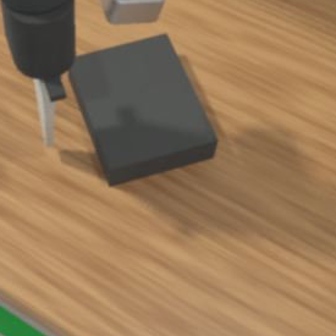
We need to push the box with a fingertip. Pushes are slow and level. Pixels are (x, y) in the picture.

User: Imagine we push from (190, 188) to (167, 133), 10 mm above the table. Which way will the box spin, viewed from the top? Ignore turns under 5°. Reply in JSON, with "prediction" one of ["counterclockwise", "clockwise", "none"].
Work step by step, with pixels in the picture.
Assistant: In the picture, it goes mostly up.
The center of mass is at (139, 107).
The push's line passes right of the center of mass.
Pushing up, right of the center of mass, turns it counterclockwise.
Answer: {"prediction": "counterclockwise"}
